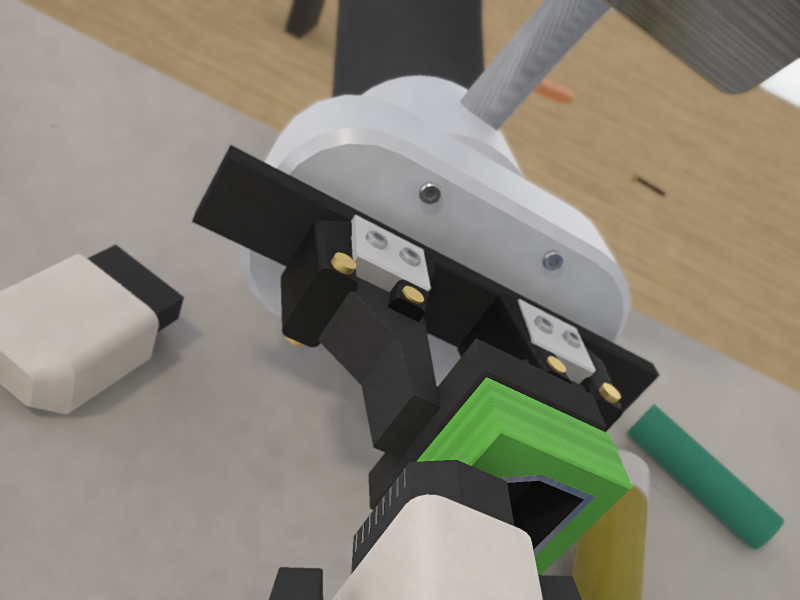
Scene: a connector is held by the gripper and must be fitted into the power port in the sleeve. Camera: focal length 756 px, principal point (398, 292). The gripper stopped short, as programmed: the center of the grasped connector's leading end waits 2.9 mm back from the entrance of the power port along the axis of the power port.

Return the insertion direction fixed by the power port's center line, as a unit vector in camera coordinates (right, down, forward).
[-0.07, -0.53, 0.84]

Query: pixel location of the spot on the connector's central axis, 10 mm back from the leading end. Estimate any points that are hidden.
(423, 571)

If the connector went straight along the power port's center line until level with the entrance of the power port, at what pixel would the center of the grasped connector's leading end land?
(420, 500)

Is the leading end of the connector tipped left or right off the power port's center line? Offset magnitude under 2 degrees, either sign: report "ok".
right

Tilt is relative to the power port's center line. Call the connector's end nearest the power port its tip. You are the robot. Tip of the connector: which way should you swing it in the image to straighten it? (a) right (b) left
b

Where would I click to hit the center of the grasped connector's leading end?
(421, 515)

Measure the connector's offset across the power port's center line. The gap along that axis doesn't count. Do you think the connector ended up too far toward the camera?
Yes

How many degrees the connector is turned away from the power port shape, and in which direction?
2° counterclockwise

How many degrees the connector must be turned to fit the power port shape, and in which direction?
2° clockwise

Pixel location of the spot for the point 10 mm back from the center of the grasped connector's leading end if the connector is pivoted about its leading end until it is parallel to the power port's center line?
(428, 573)

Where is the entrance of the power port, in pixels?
(499, 533)

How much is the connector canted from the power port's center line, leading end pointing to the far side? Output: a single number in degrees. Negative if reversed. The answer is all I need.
3

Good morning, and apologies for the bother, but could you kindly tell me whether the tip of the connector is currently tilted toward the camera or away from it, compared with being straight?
Away

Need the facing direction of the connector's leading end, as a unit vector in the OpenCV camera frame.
[0.00, -0.50, 0.87]

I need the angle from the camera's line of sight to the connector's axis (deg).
47

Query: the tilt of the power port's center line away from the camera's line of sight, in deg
51
